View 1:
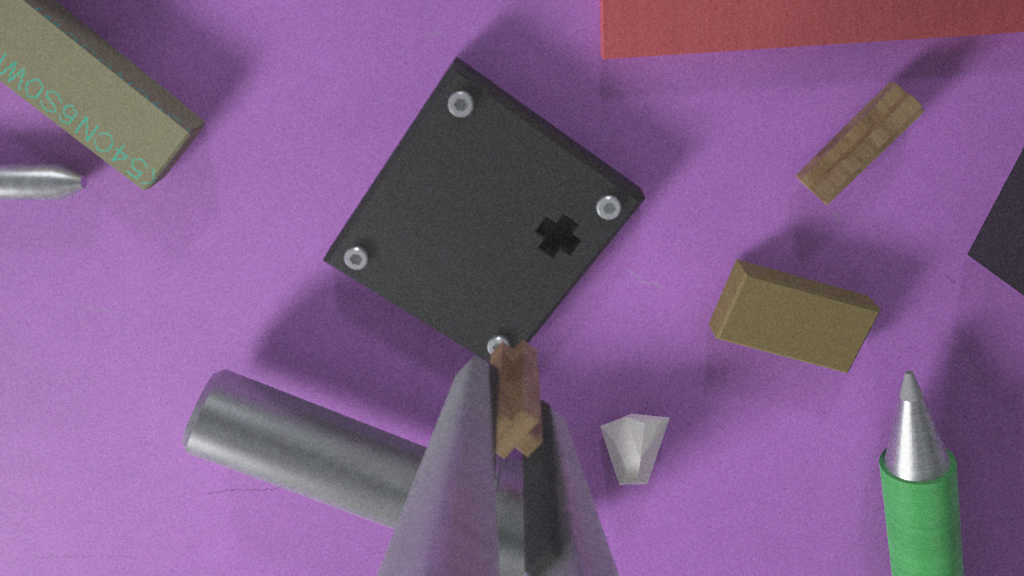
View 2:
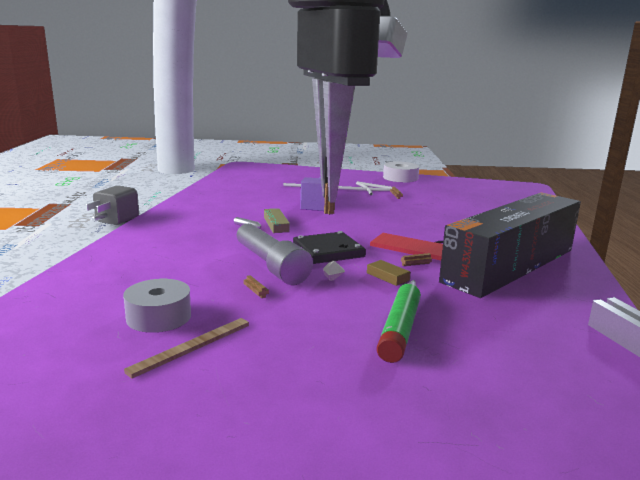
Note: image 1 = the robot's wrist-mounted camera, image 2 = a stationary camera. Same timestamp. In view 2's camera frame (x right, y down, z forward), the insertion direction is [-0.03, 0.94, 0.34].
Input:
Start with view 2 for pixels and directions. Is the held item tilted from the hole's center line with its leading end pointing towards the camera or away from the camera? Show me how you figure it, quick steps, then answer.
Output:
If it were straight, the held item would be seen about 73° from end-on
It's seen about 76° from end-on
Its back end leans 76 - 73 = 3° away from the camera, so its leading end points towards the camera
Answer: towards
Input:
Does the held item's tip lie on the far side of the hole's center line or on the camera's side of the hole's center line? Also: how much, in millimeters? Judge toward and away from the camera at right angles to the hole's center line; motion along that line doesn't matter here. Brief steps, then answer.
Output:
View 2: leading end at (329, 213), hole at (344, 246)
View 1: leading end at (514, 360), hole at (558, 236)
Let g be the gap along the axis, d the offset away from view 2's camera, and s the offset to the right in view 2
s ≈ -13.9 mm
In view 2 it looks 26.9 mm out along the axis: 0.94 g + 0.35 d + 0.01 s = 26.9
In view 1 it looks 20.7 mm out along the axis: 0.35 g - 0.88 d - 0.32 s = 20.7
Solving: g = 31.0 mm, d = -6.1 mm
Answer: camera's side, 6.1 mm
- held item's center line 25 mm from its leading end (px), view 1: (513, 433)
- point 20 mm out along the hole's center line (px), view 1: (564, 274)
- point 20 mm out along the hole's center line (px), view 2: (345, 224)
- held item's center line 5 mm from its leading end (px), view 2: (329, 207)
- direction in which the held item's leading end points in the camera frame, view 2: [-0.05, 0.96, 0.29]
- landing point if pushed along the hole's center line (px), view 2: (327, 247)
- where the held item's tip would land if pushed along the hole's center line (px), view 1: (514, 289)
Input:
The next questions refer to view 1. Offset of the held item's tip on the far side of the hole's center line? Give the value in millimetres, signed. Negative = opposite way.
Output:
11.3
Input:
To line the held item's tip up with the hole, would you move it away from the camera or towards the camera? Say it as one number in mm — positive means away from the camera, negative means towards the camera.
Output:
-11.3
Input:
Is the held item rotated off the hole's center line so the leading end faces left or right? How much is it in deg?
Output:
0°
